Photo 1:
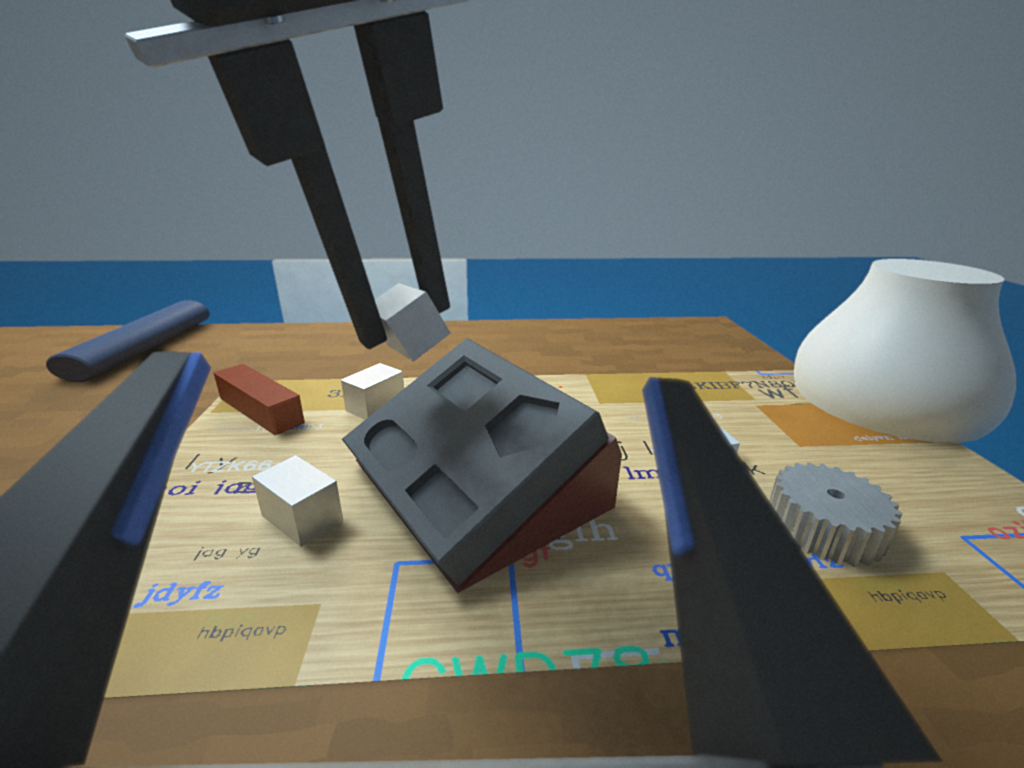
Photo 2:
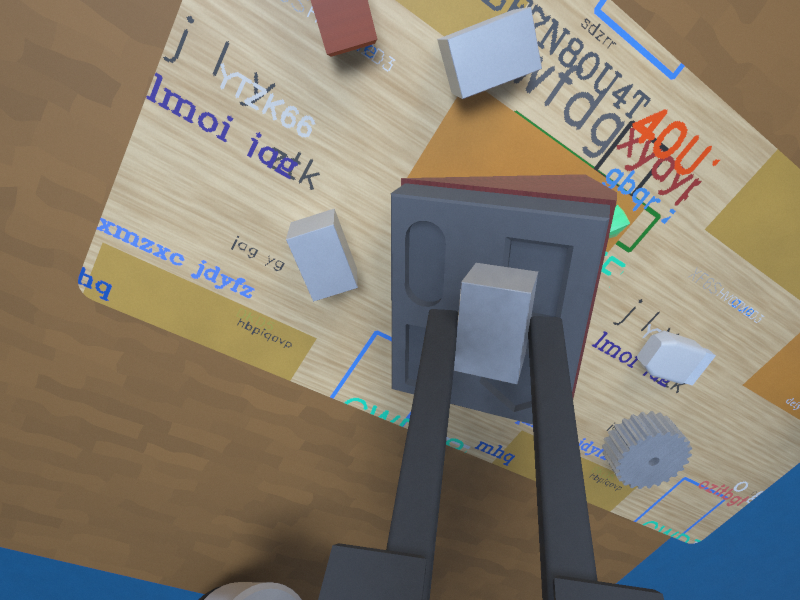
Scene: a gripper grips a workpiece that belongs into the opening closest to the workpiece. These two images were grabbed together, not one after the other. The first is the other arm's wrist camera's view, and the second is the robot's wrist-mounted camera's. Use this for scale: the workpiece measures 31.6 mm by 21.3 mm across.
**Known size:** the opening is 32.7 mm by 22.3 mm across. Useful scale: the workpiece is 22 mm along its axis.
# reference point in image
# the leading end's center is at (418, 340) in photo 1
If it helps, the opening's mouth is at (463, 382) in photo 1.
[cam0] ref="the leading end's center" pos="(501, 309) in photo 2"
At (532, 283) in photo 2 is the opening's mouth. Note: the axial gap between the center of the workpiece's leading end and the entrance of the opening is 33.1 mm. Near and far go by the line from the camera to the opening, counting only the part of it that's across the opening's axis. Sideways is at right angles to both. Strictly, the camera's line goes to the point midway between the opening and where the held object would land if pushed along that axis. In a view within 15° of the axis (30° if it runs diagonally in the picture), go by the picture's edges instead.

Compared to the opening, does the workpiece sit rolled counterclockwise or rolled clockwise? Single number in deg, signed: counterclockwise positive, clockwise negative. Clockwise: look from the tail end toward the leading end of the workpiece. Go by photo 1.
0
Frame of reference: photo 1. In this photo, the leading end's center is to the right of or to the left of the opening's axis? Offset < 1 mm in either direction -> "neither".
Left
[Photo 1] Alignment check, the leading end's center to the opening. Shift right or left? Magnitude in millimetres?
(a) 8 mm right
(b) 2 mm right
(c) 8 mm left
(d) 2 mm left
a
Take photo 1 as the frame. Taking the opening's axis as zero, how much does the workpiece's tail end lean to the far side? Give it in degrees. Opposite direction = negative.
7
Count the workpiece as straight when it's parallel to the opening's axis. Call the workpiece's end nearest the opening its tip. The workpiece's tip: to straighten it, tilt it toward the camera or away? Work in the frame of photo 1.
Away, by 7°.
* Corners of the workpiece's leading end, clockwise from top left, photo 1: (388, 346), (422, 320), (451, 333), (413, 362)
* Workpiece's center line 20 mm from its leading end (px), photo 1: (395, 304)
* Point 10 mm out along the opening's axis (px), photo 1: (454, 368)
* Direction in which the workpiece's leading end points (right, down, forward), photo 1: [0.41, 0.74, 0.54]
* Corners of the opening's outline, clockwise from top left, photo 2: (509, 242), (567, 250), (554, 322), (501, 312)
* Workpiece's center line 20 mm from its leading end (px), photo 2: (491, 331)
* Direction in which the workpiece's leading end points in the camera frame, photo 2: [0.34, -0.34, 0.88]
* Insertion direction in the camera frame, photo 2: [0.36, -0.44, 0.82]
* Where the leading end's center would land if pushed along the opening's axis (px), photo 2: (516, 272)
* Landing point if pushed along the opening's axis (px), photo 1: (449, 388)
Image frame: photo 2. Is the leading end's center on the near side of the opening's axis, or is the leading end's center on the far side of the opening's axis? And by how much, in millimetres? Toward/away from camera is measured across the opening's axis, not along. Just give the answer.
Near side, 2 mm
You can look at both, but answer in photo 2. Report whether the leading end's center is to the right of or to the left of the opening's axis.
Left
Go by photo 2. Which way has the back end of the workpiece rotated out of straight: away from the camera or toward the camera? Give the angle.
Toward the camera, 7°
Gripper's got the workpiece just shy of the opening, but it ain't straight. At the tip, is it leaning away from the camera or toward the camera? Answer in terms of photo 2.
Away
